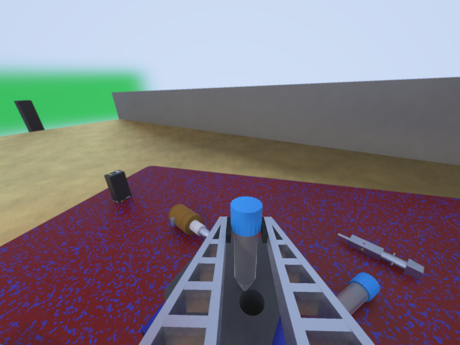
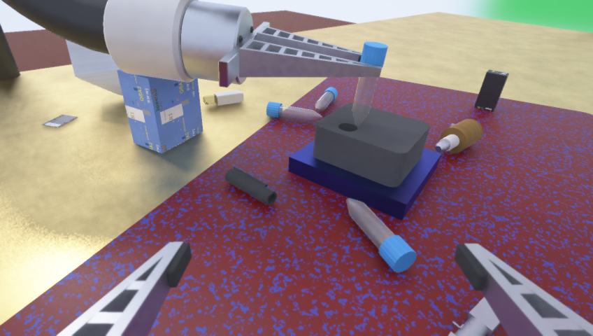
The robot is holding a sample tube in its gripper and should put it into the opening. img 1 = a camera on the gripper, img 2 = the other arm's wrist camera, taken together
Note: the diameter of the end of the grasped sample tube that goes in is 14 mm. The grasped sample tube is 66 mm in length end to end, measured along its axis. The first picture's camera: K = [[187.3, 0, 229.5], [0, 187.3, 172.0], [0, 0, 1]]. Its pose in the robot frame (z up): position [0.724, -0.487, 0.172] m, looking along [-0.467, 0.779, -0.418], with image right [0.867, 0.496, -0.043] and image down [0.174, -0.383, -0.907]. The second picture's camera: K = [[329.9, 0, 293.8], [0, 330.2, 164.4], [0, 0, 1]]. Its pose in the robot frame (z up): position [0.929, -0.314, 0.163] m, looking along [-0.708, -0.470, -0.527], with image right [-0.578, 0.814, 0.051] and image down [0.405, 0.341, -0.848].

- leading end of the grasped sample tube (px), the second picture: x=357, y=124
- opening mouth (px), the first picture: x=251, y=301
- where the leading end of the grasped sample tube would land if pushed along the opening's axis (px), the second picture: x=357, y=126
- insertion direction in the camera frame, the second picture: [-0.05, 0.85, 0.53]
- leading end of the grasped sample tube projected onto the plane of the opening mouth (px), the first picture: x=244, y=289
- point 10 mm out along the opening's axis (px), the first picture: x=252, y=291
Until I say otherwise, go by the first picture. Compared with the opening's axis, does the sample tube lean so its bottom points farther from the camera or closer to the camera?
closer
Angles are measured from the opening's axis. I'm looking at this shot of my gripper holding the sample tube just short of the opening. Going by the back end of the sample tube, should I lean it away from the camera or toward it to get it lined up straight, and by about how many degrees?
Toward the camera, 3°
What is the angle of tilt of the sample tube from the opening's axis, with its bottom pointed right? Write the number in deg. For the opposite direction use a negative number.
-1
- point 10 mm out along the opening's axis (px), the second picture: x=349, y=116
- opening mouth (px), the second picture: x=347, y=127
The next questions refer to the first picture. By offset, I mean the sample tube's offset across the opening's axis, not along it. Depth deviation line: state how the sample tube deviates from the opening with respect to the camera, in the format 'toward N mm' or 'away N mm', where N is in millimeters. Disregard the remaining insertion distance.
away 7.7 mm
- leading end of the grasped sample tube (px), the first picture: x=244, y=288
